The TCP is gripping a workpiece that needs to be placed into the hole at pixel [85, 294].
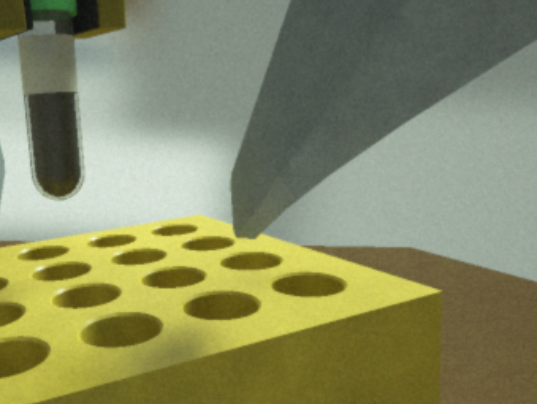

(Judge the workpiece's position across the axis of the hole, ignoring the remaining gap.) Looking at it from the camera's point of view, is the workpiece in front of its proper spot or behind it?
behind
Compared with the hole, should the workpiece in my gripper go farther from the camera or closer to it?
It should go closer to the camera.
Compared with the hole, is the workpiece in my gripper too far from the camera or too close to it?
It's too far from the camera.
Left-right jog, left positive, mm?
-3.3 mm
